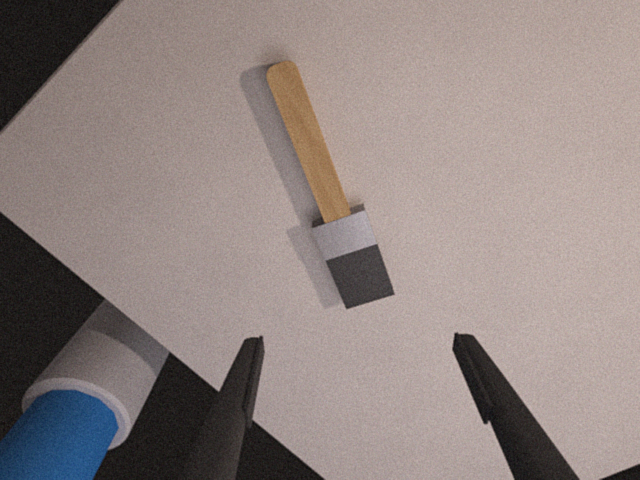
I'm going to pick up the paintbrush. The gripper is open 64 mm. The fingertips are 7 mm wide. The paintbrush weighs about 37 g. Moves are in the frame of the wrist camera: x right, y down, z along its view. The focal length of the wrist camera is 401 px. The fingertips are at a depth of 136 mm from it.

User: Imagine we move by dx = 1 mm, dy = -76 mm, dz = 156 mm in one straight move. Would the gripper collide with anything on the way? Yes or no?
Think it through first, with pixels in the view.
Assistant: Path of the gripper's tip: [358, 342] to [339, 182]
Height above the table: 150 mm to -24 mm
After 150 mm, a finger hits the table at [388, 197].
Answer: Yes

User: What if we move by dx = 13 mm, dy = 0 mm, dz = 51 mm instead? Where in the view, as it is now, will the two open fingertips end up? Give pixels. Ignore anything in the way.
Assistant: [306, 315] and [443, 313]

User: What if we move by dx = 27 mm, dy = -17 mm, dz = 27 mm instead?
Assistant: [340, 285] and [497, 283]

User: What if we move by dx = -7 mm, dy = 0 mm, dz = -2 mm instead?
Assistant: [242, 345] and [433, 342]

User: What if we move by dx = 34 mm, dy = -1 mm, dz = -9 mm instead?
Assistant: [365, 346] and [568, 343]
